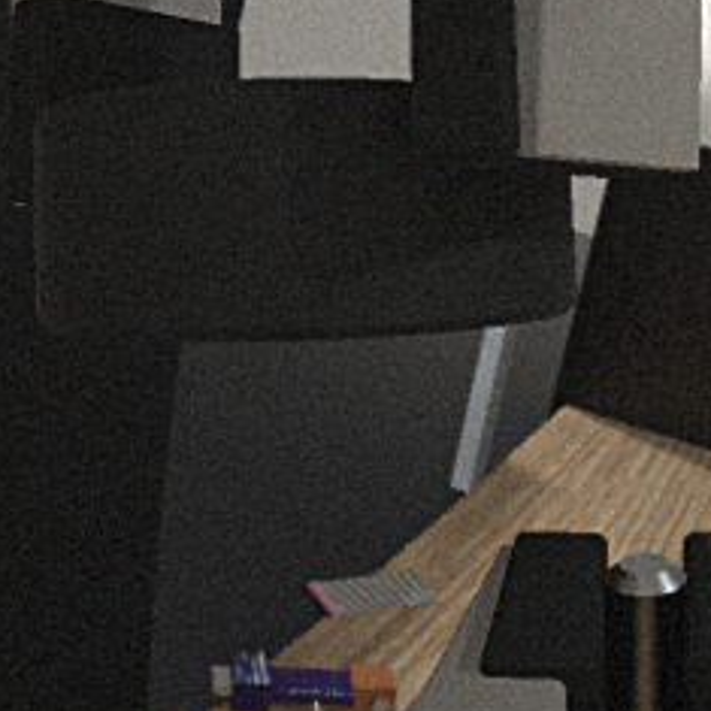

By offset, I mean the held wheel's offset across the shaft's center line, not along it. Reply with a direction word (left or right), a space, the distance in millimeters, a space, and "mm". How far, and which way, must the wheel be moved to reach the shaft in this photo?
right 24.4 mm
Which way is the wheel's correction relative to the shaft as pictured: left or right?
Right
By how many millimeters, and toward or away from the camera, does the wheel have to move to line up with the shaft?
17.8 mm toward the camera.
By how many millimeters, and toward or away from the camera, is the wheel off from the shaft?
17.8 mm away from the camera.
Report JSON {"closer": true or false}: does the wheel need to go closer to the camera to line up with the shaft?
{"closer": true}
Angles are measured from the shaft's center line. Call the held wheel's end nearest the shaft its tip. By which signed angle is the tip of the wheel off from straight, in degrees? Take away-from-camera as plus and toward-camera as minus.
-10°
